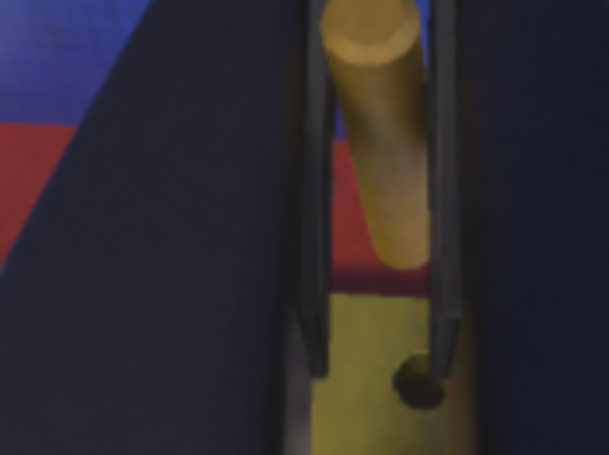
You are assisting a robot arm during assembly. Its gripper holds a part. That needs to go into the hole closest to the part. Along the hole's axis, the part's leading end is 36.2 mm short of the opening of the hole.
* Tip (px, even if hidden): [406, 240]
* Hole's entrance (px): [423, 380]
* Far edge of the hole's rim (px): [426, 352]
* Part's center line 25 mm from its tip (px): [376, 60]
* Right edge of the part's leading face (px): [429, 242]
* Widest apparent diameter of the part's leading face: 48 px
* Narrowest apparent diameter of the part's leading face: 44 px
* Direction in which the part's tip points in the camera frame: [0.09, 0.45, 0.89]
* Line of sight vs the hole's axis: 15°
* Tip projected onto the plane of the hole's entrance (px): [397, 378]
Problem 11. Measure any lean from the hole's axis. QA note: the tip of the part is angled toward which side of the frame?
Right
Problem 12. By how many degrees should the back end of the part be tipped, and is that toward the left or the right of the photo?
4°, toward the right.
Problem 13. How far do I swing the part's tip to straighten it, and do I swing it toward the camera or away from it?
2°, toward the camera
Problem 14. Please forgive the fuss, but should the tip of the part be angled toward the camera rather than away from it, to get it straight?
Yes
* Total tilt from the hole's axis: 5°
